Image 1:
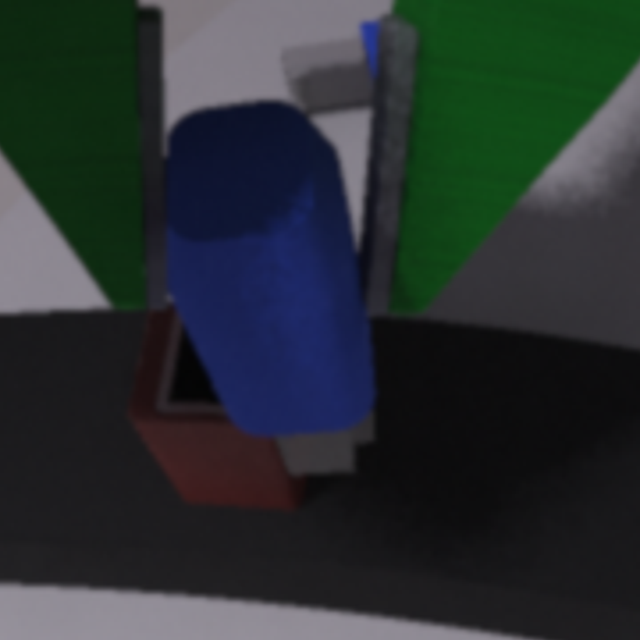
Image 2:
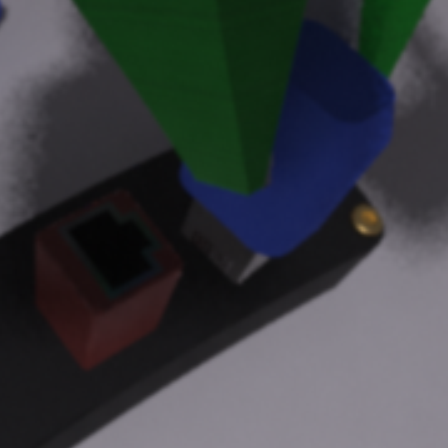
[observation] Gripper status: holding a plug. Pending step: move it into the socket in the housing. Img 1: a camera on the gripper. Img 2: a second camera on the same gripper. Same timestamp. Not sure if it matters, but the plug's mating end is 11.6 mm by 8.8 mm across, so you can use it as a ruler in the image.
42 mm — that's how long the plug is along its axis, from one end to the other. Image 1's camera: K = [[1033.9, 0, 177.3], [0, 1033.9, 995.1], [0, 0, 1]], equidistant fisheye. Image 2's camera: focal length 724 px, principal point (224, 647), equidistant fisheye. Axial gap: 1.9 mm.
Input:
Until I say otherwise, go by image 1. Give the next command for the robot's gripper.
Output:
Turn the plug 10° clockwise, as seen from its top. Move the plug 8.7 mm to the left and 13.9 mm further from the camera. Then push it straight in.
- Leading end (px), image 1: (319, 424)
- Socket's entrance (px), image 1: (206, 358)
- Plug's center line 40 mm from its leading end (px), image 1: (243, 182)
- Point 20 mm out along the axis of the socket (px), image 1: (157, 258)
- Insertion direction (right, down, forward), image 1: [0.25, -0.07, 0.97]
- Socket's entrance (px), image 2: (110, 248)
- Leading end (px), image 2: (223, 245)
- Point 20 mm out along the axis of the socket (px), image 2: (126, 176)
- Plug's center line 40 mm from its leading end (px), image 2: (321, 79)
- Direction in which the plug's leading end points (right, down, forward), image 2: [-0.24, -0.06, 0.97]
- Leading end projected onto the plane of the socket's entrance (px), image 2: (220, 251)
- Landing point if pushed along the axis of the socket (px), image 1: (322, 432)
